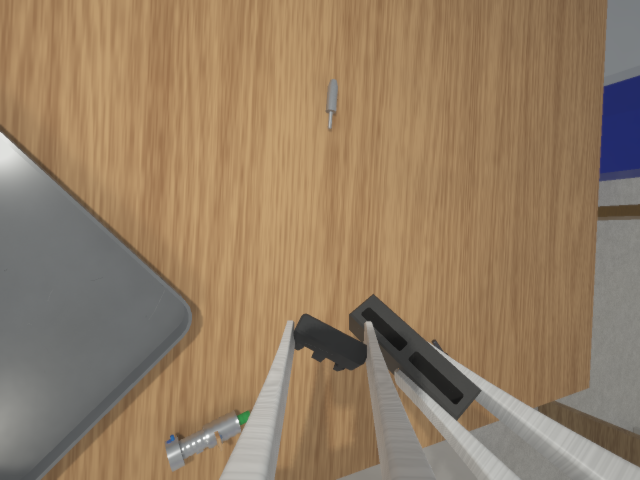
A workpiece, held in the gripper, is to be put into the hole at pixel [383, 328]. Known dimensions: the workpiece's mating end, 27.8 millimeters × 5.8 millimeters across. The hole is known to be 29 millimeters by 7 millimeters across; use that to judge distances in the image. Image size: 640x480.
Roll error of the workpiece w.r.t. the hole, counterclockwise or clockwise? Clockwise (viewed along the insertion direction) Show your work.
Across its leading end, its midline runs from (296, 343) to (339, 366)
Matched to the hole, that would run from (303, 335) to (333, 375)
So it's rolled about 25° counterclockwise
So: Counterclockwise
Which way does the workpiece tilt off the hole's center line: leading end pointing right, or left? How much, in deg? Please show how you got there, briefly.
Leading end at (318, 354)
30 mm back along its center line: (329, 342)
If it were straight, that would be at (313, 330)
The difference has a component of 16.5 px right
At about 2.26 px/mm, that's 16.5 / 2.26 = 7.3 mm
Its back end leans asin(7.3 / 30) = 14° that way, so its leading end points left
So: 14° left
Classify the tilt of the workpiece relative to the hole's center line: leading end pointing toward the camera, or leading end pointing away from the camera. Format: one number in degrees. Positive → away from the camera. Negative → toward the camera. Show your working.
Leading end at (318, 354)
30 mm back along its center line: (329, 342)
If it were straight, that would be at (313, 330)
The difference has a component of 10.1 px toward the camera
At about 2.19 px/mm, that's 10.1 / 2.19 = 4.6 mm
Its back end leans asin(4.6 / 30) = 9° that way, so its leading end points away from the camera
So: 9
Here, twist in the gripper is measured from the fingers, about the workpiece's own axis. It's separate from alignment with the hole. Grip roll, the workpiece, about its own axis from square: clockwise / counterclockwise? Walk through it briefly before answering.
Across its leading end, its midline runs from (296, 343) to (339, 366)
Square in the fingers, that would run from (293, 353) to (341, 356)
So it's rolled about 24° clockwise
So: Clockwise
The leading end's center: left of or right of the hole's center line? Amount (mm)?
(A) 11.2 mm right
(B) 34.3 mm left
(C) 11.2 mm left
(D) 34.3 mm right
B
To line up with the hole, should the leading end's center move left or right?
Right
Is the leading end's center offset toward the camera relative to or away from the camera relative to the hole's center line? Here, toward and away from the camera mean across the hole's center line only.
Toward
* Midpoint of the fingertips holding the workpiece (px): (329, 332)
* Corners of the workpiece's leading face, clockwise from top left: (299, 338), (342, 361), (337, 371), (293, 348)
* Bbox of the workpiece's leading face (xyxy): [293, 338, 342, 371]
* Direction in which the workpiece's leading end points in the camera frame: [-0.17, 0.48, 0.86]
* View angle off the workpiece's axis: 13°
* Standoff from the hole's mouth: 3.8 mm
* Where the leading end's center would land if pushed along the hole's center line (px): (318, 357)
